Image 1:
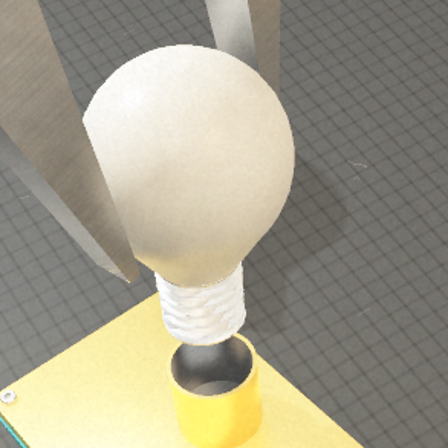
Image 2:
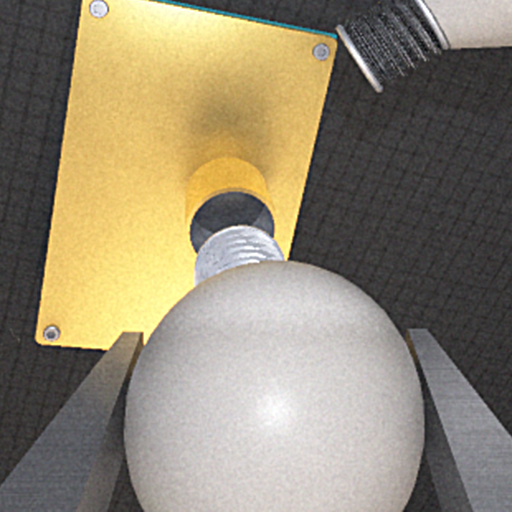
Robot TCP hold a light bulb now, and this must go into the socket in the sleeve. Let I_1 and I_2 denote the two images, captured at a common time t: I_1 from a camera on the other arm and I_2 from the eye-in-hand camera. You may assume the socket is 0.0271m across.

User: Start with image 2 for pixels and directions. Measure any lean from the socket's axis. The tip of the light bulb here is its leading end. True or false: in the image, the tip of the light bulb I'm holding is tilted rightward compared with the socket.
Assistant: False
